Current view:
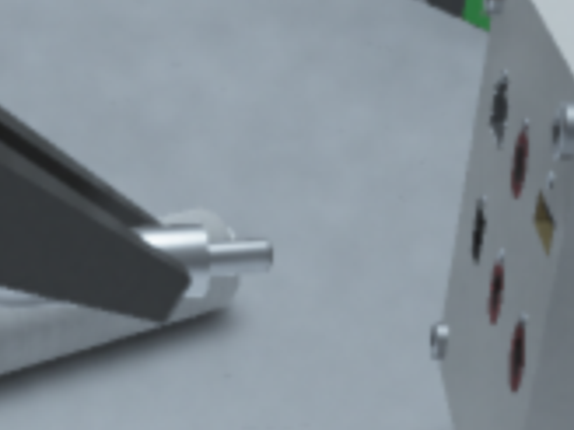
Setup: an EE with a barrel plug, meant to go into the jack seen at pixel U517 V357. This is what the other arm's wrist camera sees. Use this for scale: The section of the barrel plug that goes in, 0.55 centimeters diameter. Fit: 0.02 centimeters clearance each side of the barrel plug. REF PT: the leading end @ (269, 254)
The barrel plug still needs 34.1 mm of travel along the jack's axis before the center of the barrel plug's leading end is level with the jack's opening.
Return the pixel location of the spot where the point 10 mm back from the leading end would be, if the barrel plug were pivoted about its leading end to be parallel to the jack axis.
(205, 251)

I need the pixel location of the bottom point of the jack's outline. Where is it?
(515, 378)

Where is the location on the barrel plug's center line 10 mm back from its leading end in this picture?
(207, 259)

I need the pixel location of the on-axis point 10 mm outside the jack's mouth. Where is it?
(445, 353)

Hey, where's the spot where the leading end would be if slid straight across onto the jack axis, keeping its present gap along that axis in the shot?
(273, 344)

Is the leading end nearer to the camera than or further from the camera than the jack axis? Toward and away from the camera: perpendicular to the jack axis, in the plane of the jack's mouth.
Further

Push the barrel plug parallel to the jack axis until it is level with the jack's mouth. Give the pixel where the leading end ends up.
(490, 266)

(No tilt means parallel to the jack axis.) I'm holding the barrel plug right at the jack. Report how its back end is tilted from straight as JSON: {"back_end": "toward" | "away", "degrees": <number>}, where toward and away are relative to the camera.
{"back_end": "toward", "degrees": 13}

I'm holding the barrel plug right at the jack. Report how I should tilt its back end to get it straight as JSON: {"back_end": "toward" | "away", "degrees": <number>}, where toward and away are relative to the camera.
{"back_end": "away", "degrees": 13}

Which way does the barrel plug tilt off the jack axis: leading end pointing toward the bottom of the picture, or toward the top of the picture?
Up

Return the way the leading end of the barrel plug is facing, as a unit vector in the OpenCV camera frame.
[0.98, -0.10, 0.16]
